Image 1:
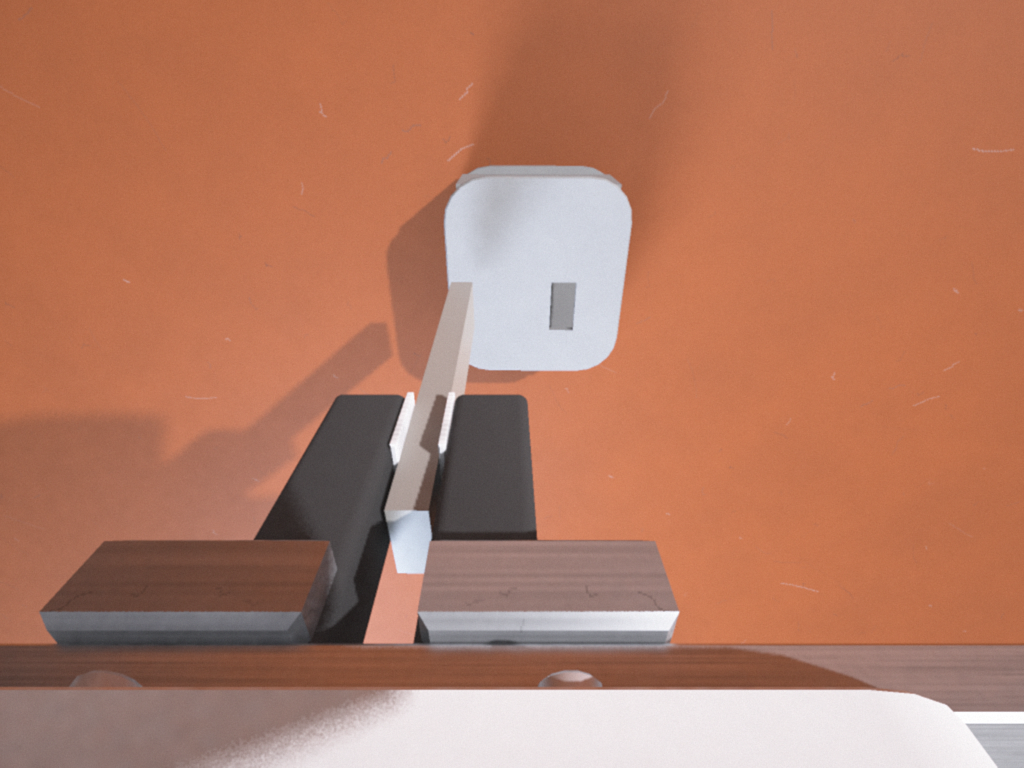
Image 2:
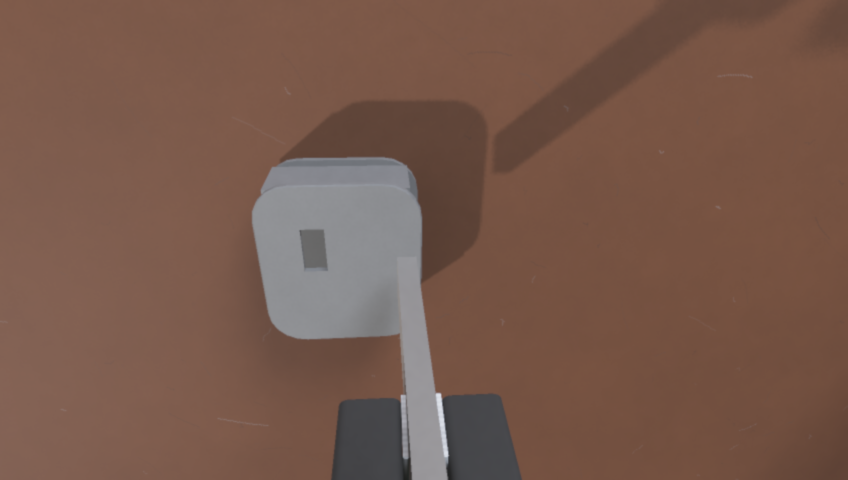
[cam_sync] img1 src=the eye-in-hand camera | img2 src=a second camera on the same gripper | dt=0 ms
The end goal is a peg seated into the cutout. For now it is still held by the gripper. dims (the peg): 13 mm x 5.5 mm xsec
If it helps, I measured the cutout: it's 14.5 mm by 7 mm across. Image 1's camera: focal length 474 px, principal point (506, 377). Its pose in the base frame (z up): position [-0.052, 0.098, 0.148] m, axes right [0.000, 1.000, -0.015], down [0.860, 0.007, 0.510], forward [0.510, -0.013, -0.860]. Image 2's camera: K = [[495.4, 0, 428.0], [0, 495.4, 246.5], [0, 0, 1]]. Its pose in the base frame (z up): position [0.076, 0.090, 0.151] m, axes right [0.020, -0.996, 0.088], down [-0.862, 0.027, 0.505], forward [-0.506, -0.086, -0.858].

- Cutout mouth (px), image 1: (562, 307)
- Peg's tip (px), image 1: (463, 305)
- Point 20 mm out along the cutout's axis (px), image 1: (569, 337)
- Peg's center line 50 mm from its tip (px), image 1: (437, 426)
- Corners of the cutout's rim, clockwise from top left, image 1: (551, 282), (576, 282), (572, 330), (549, 330)
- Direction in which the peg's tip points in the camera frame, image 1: [0.02, -0.55, 0.83]
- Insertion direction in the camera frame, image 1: [0.01, -0.51, 0.86]
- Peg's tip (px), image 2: (406, 276)
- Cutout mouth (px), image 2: (314, 250)
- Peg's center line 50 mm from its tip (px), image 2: (419, 403)
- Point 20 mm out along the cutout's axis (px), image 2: (305, 289)
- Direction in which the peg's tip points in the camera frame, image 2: [-0.09, -0.46, 0.88]
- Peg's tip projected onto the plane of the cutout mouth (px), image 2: (405, 259)
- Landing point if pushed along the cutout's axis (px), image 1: (466, 292)

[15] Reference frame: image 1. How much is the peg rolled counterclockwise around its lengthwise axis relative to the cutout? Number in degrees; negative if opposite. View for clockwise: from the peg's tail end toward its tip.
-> 0.0

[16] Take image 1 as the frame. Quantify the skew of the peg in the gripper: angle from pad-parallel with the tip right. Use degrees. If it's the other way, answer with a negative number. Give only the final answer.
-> 0.9

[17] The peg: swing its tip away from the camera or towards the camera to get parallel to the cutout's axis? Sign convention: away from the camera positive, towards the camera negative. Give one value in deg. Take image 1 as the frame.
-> 2.8

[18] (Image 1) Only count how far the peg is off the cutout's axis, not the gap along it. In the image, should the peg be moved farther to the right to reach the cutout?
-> Yes

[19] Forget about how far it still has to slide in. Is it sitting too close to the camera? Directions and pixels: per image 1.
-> Yes

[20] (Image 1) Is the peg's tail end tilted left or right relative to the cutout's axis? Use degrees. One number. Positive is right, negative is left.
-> -0.1
